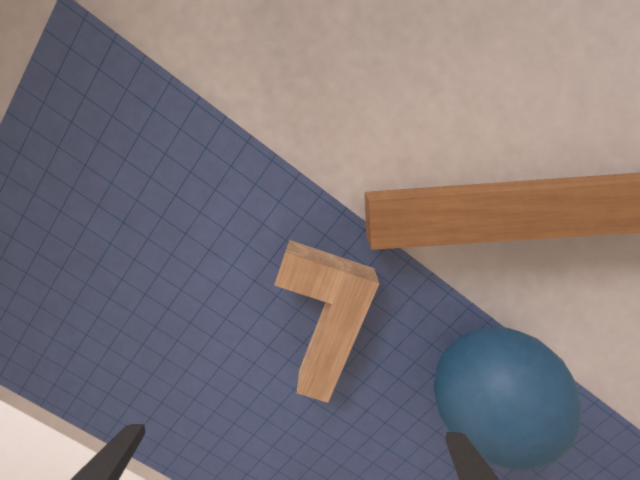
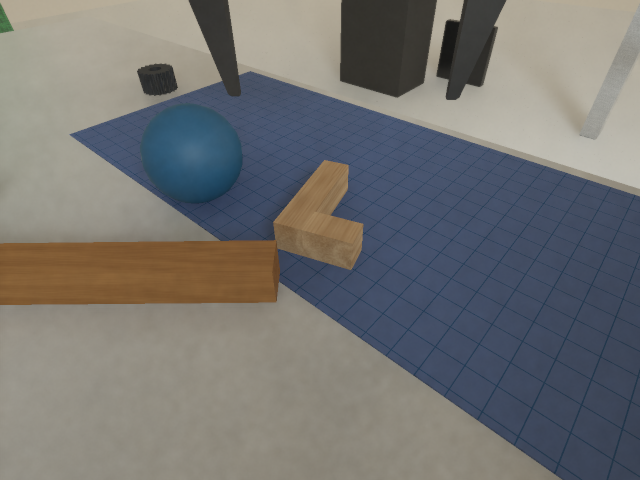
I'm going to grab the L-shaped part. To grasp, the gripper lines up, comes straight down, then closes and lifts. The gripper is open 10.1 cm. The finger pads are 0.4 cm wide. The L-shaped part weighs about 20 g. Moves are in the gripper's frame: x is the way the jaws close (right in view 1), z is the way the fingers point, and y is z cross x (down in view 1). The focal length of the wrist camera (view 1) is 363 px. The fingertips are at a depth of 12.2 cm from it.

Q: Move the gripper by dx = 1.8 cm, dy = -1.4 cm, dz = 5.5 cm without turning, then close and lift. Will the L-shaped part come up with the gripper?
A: No

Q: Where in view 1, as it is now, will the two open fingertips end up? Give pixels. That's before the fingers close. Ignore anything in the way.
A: (235, 314) and (451, 318)

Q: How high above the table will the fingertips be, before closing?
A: 2.2 cm
